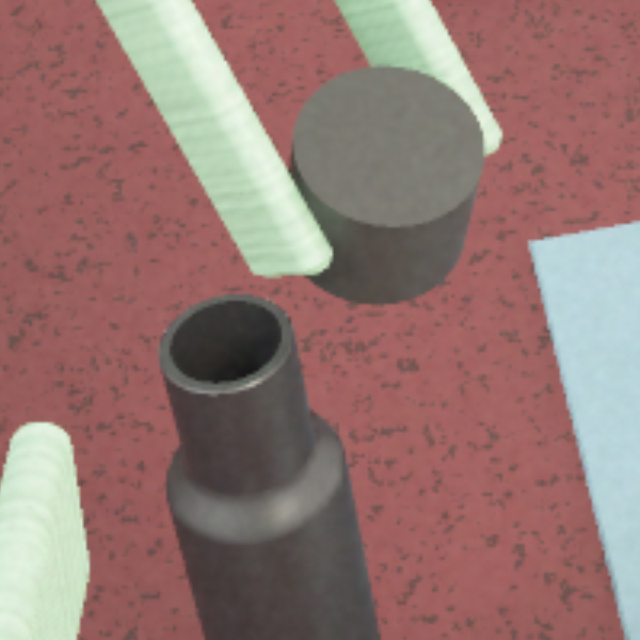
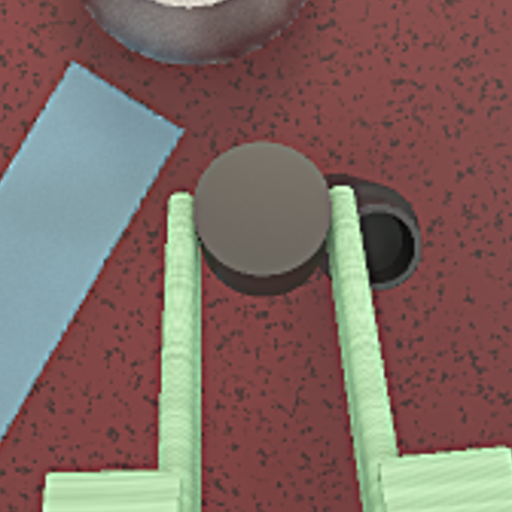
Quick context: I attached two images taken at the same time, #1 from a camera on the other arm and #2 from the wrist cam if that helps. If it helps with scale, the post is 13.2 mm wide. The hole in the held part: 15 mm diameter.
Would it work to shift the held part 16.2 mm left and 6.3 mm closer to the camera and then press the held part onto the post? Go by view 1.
No. Swing the held part's back end 9° left and 16° farther from the camera, pivoting on its leading end. Then make that move, and slide it straight on.
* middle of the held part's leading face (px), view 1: (374, 226)
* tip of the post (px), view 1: (226, 341)
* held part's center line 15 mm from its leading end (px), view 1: (389, 144)
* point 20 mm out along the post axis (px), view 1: (192, 194)
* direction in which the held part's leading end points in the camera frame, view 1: [-0.23, 0.59, 0.77]
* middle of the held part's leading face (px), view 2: (263, 235)
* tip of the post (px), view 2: (379, 247)
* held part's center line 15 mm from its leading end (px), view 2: (262, 207)
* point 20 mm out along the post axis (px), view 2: (395, 260)
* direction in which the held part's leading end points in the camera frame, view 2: [-0.10, 0.44, 0.89]
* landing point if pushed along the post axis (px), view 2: (262, 233)
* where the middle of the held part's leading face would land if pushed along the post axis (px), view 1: (380, 261)
